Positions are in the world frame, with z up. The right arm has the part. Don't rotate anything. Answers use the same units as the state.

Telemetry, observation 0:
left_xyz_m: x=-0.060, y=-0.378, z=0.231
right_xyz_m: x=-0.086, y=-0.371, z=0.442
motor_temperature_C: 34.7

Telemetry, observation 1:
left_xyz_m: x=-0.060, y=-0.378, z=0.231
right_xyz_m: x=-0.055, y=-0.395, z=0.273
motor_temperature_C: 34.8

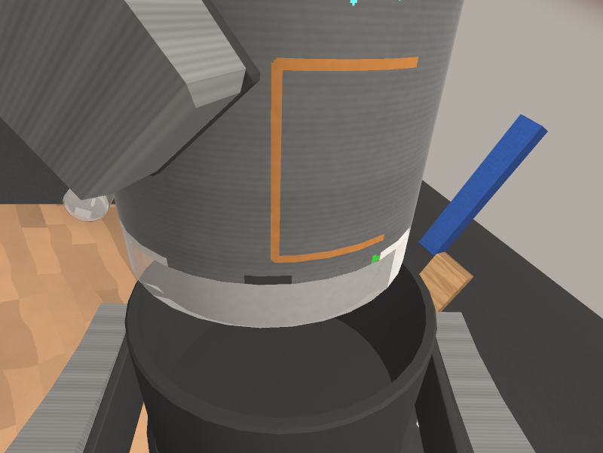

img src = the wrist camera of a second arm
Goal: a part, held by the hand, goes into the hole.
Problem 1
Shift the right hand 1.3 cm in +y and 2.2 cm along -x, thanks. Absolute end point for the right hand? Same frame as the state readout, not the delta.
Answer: x=-0.077, y=-0.382, z=0.273
